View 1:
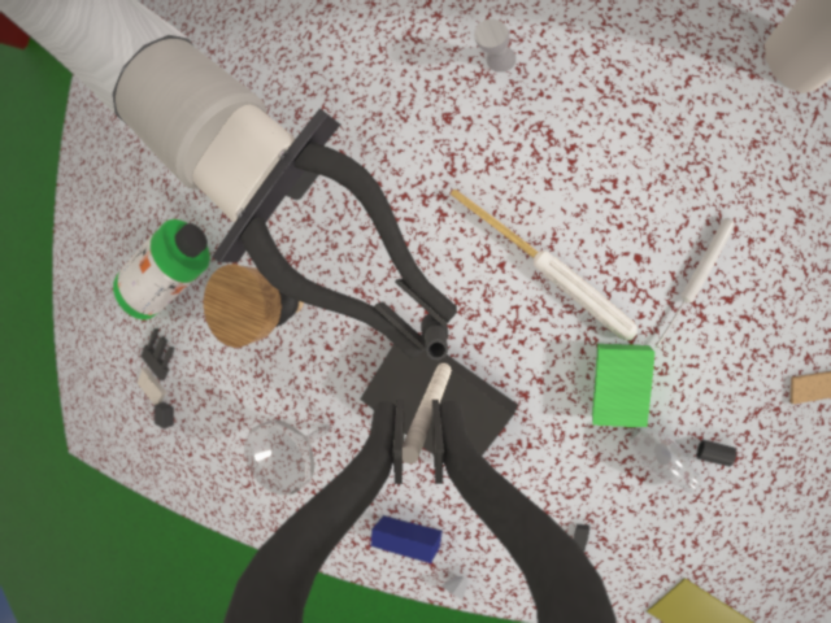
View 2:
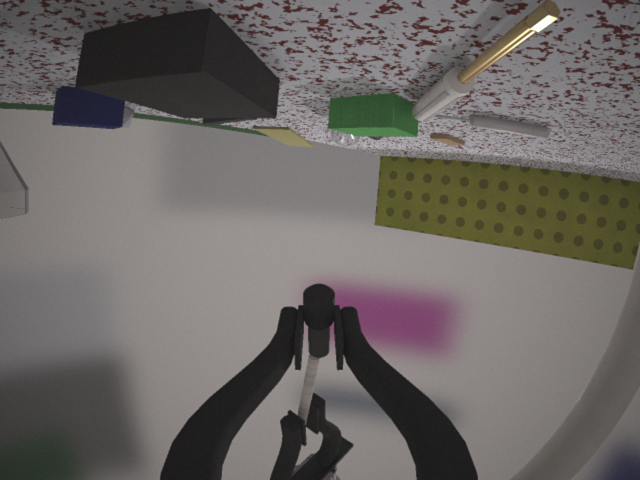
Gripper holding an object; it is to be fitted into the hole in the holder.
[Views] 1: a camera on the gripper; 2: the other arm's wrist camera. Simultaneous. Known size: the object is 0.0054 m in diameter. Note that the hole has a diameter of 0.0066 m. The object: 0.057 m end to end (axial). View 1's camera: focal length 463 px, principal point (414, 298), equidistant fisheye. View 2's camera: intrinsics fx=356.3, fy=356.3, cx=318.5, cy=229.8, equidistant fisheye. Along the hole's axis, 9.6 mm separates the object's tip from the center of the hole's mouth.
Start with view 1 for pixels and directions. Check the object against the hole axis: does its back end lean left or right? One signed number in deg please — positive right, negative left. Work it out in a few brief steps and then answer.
Leading end at (443, 370)
50 mm back along its center line: (414, 441)
If it were straight, that would be at (453, 440)
The difference has a component of 39.4 px left
At about 3.59 px/mm, that's 39.4 / 3.59 = 11.0 mm
Its back end leans asin(11.0 / 50) = 13° that way, so its leading end points right
Final answer: -13

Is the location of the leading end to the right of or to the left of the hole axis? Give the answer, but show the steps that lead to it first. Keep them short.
Leading end at (443, 370), hole at (437, 349)
Gap along the axis ≈ 9.6 mm
Pushed straight in, it lands at (442, 360)
Its miss has a component of 3.9 px right
Scale that way ≈ 2.54 px/mm
Offset = 3.9 / 2.54 = 1.5 mm
Final answer: Right

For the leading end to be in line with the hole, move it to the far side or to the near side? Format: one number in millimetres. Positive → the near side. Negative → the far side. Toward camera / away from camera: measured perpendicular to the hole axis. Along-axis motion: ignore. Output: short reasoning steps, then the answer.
View 1: leading end at (443, 370), hole at (437, 349)
View 2: leading end at (314, 356), hole at (318, 350)
Let g be the gap along the axis, d the offset away from view 1's camera, and s the offset to the right in view 1
s ≈ 1.5 mm
In view 1 it looks 7.8 mm out along the axis: 0.36 g + 0.93 d - 0.01 s = 7.8
In view 2 it looks 2.8 mm out along the axis: 0.65 g - 0.56 d - 0.51 s = 2.8
Solving: g = 9.5 mm, d = 4.7 mm
Final answer: 4.7

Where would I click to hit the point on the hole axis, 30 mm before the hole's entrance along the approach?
(440, 382)

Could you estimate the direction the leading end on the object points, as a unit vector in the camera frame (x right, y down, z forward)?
[0.22, -0.26, 0.94]

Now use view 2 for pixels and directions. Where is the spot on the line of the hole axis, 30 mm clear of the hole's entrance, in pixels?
(318, 389)

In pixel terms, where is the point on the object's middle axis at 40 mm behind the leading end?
(303, 411)

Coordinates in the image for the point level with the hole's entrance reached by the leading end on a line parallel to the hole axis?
(314, 343)
